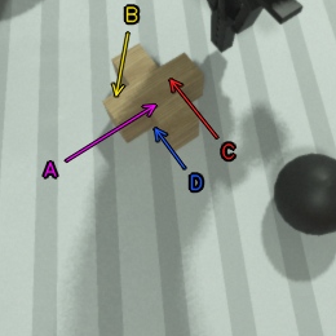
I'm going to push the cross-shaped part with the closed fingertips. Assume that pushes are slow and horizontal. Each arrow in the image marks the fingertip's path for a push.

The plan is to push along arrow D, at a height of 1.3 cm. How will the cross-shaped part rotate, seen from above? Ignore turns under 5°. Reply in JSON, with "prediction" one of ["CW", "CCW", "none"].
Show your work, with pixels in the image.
The push goes from (184, 168) to (155, 129).
In the image, it goes mostly up.
The center of mass is at (155, 98).
The push's line passes left of the center of mass.
Pushing up, left of the center of mass, turns it clockwise.
Answer: {"prediction": "CW"}
